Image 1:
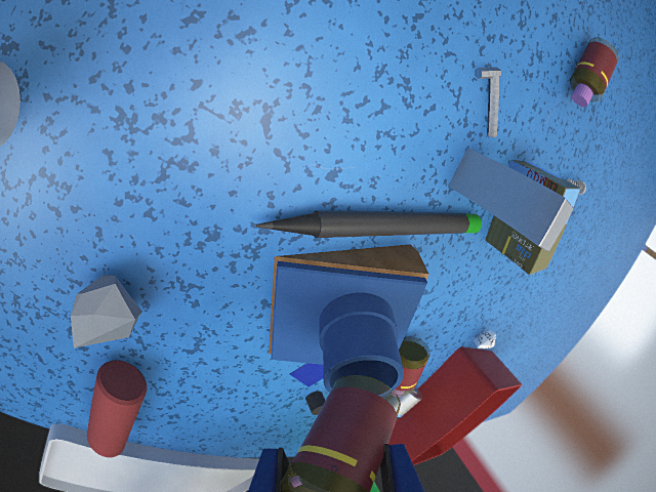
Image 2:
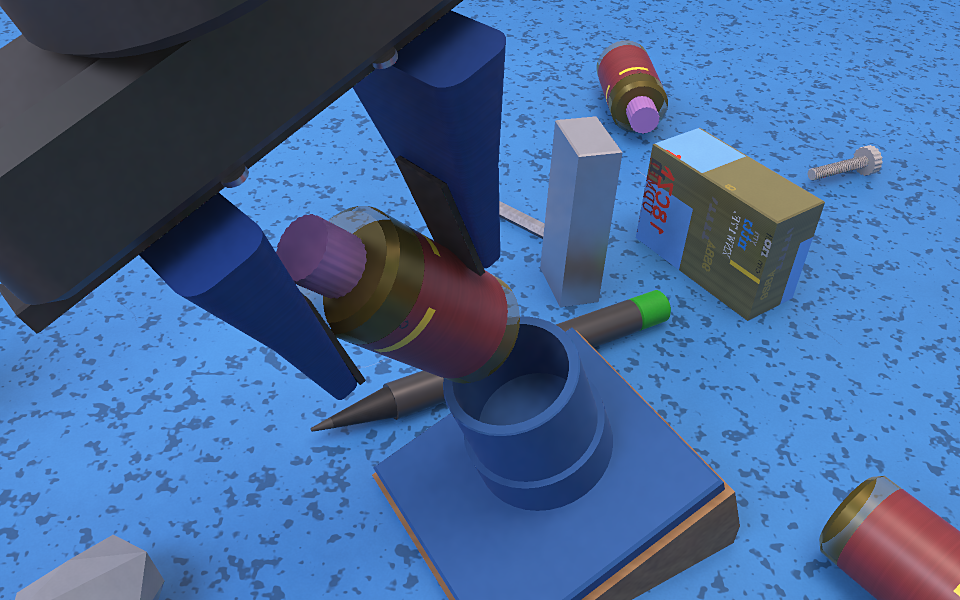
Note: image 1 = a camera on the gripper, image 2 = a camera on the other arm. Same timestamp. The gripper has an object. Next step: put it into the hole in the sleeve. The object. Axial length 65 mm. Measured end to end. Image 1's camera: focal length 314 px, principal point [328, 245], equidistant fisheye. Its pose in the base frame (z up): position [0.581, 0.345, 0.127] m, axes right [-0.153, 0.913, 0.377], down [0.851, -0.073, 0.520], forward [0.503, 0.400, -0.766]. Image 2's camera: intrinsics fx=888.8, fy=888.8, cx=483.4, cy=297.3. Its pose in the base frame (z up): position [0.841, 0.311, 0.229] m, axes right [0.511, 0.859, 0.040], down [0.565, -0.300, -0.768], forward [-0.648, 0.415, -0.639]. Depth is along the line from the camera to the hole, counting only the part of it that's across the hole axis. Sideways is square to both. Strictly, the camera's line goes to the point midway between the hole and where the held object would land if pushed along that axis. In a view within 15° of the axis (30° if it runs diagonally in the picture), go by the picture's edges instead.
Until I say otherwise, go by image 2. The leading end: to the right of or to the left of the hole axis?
left
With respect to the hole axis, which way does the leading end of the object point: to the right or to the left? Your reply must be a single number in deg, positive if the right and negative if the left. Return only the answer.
23
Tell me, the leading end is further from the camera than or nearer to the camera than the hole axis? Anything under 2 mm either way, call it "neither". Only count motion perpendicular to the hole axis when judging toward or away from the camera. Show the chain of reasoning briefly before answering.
Image 2: leading end at [475, 329], hole at [509, 372]
Image 1: leading end at [367, 394], hole at [364, 380]
Let g be the gap along the axis, d the offset away from image 2's camera, and s the offset to the right in image 2
s ≈ -3.3 mm
In image 2 it looks 14.0 mm out along the axis: 0.6 g + 0.8 d + 0.01 s = 14.0
In image 1 it looks 6.0 mm out along the axis: 0.83 g - 0.49 d + 0.27 s = 6.0
Solving: g = 12.9 mm, d = 7.8 mm
So: further
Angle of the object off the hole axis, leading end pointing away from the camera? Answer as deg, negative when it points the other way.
9
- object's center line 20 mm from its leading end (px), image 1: [351, 432]
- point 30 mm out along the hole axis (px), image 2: [478, 305]
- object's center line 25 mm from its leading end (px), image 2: [418, 302]
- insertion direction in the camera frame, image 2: [0.27, 0.61, 0.75]
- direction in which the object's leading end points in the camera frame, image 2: [0.55, 0.29, 0.78]
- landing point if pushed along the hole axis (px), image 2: [488, 357]
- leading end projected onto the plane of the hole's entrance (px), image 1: [364, 370]
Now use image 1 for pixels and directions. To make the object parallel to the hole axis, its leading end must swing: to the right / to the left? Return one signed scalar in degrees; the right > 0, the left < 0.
-24
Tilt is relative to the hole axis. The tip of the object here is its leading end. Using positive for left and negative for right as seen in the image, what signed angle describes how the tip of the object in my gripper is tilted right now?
-24°
